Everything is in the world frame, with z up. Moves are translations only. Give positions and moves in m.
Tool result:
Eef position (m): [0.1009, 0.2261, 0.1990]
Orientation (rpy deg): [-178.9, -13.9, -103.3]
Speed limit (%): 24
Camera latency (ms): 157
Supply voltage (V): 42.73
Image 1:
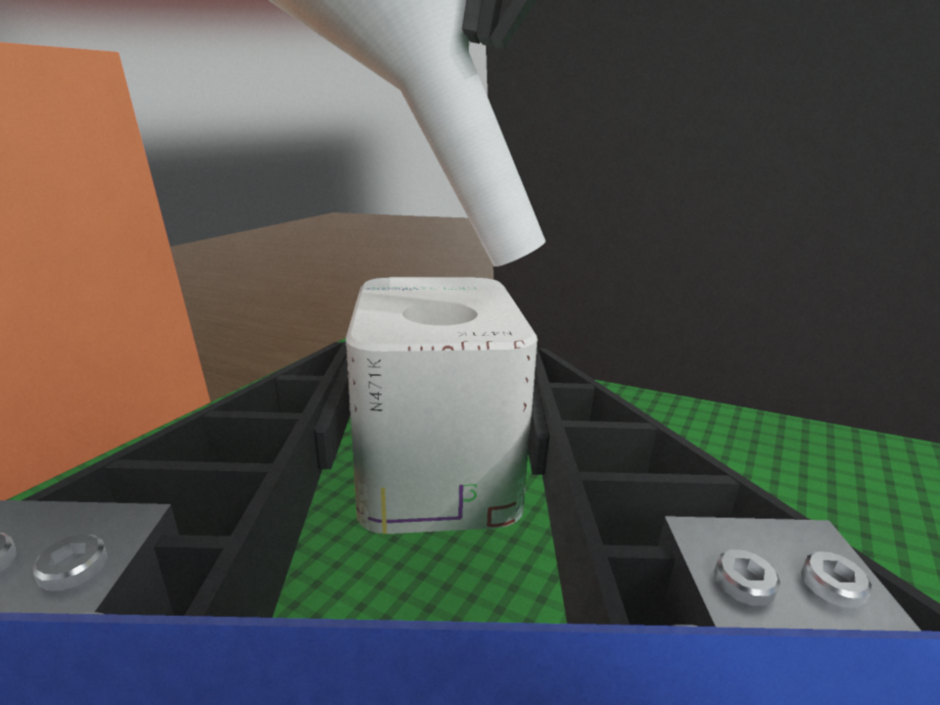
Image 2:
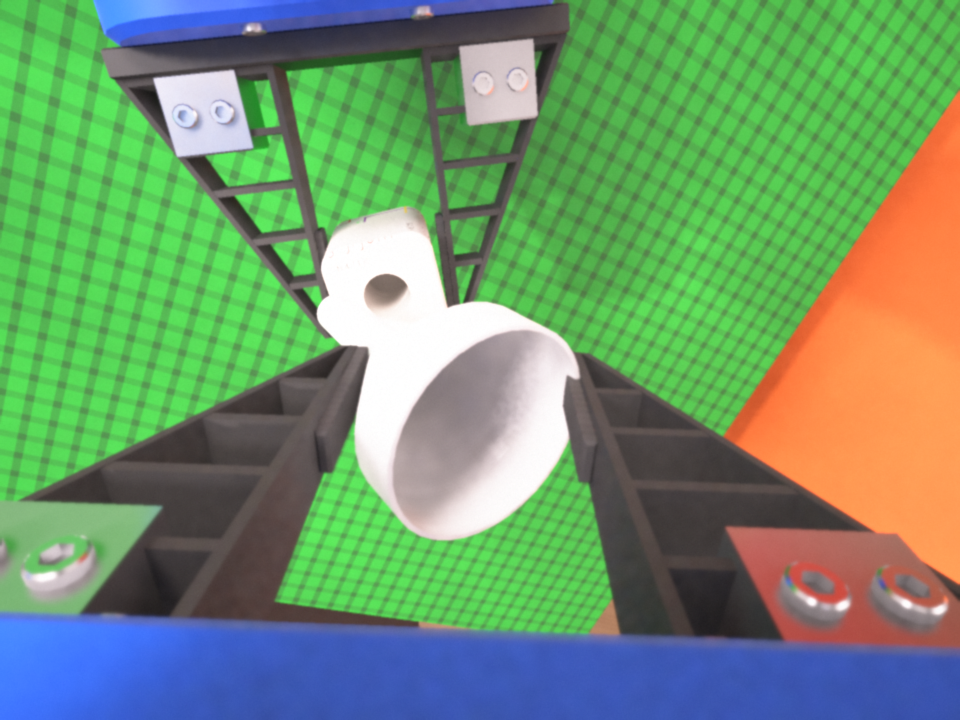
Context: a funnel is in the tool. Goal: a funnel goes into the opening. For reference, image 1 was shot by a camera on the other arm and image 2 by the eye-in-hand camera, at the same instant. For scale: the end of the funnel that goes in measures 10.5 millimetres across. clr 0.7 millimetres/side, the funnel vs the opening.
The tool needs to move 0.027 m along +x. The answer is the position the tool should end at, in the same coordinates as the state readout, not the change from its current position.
[0.1279, 0.2261, 0.1990]
